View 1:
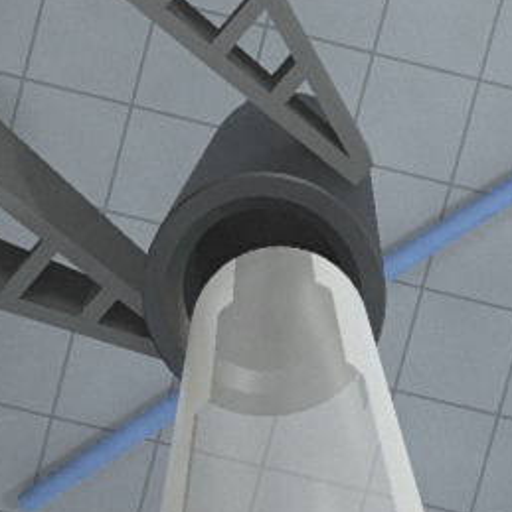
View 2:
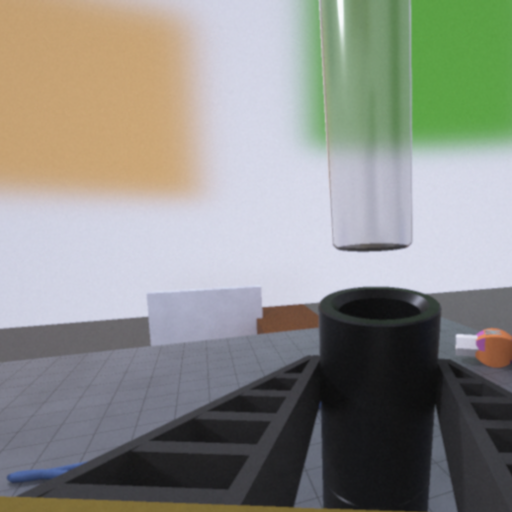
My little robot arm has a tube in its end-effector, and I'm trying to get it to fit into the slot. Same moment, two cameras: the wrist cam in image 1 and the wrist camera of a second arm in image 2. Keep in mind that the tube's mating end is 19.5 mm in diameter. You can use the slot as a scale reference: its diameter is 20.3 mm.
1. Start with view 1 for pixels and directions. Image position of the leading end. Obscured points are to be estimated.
[279, 332]

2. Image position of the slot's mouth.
[262, 295]

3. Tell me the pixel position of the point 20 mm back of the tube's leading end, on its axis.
[284, 411]

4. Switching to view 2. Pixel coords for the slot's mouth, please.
[379, 302]

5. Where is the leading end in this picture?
[372, 247]

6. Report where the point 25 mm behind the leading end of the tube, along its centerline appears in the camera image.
[369, 138]

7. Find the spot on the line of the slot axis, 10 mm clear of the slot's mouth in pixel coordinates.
[380, 262]

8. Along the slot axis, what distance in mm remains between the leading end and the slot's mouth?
13.5 mm

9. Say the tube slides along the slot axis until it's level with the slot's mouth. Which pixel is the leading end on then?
[371, 299]

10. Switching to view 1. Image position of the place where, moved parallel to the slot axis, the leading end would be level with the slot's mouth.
[285, 292]

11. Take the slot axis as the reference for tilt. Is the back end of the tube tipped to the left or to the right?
right

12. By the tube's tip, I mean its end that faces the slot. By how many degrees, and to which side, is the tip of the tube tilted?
4° to the left

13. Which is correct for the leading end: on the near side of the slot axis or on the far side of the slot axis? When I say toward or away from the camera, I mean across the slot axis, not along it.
Near side

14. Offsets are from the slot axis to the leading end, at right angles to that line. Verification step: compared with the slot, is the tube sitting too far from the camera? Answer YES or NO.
NO

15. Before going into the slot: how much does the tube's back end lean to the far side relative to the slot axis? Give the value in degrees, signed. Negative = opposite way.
-1

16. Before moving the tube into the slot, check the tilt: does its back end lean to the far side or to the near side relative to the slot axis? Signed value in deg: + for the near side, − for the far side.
+1

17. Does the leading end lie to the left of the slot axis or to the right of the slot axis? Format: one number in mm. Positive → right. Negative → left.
+2.6

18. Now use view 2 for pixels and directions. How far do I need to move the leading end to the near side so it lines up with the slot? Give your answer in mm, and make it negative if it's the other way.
+1.9

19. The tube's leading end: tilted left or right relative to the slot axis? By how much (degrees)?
3 degrees right

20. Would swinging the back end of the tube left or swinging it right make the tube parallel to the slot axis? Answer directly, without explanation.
Right
